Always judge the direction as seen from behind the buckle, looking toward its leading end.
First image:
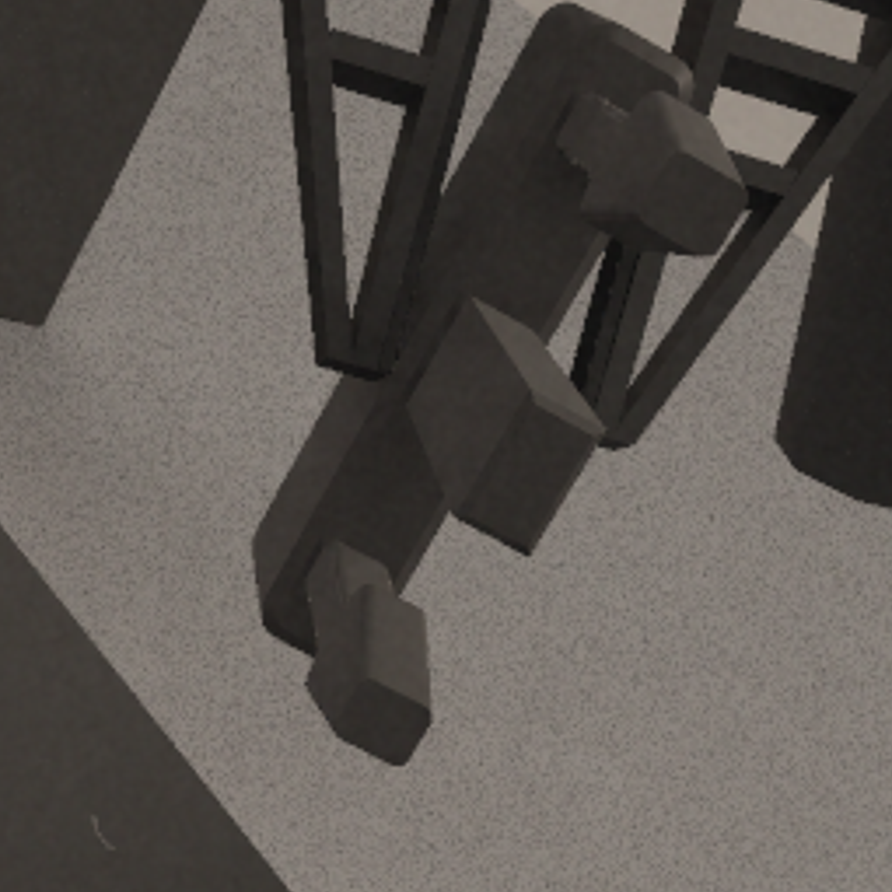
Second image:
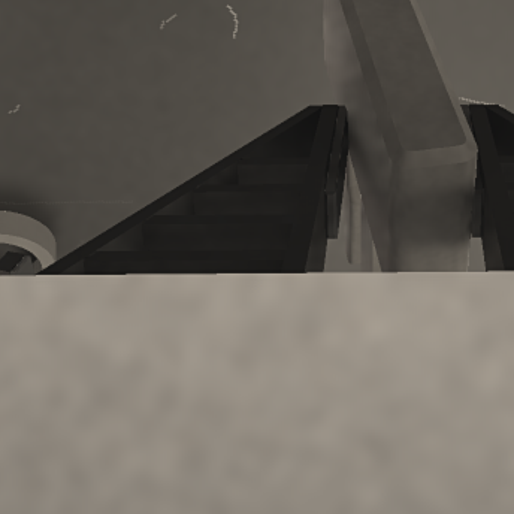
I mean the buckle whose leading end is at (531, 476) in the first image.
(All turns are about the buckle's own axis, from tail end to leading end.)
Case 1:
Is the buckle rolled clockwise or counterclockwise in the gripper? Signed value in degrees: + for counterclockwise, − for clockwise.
+12

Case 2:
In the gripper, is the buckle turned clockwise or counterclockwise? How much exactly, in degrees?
12° counterclockwise
